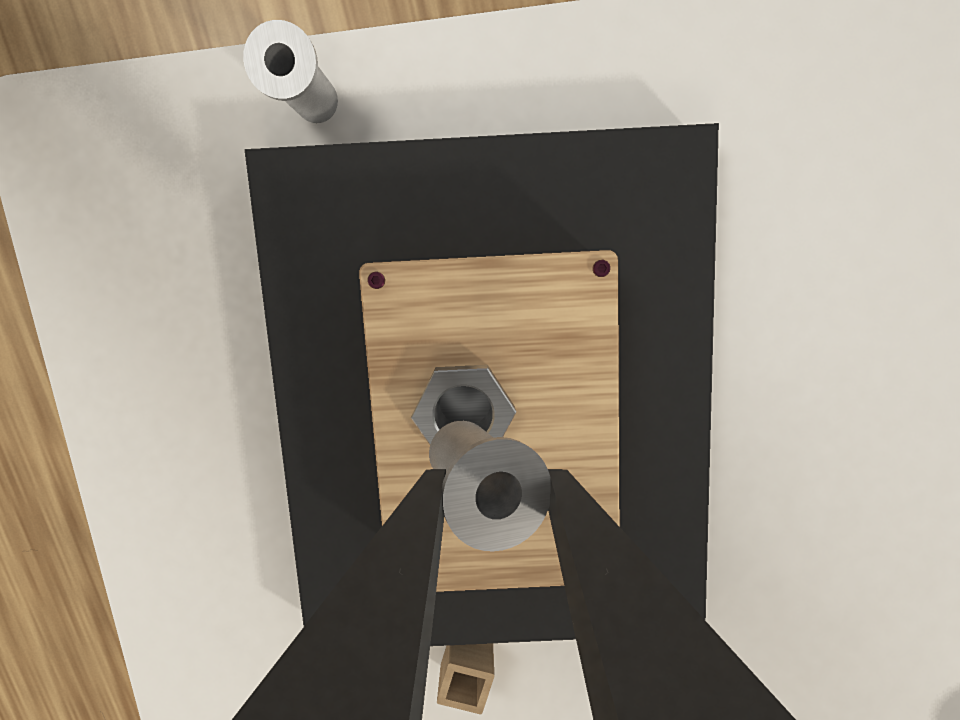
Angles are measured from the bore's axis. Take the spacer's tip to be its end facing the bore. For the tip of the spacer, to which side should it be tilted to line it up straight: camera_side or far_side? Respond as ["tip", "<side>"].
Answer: ["tip", "camera_side"]

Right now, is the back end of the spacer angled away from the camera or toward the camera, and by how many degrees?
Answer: Toward the camera, 7 degrees

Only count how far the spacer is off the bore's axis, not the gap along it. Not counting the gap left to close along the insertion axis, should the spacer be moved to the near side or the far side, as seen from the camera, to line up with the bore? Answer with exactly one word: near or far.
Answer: near

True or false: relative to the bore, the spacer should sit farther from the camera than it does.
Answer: False

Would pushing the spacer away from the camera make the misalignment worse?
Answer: Yes

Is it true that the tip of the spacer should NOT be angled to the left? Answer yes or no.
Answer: yes

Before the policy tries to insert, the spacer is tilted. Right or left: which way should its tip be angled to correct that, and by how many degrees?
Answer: Right, 15 degrees

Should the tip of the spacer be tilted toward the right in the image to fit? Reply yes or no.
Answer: yes
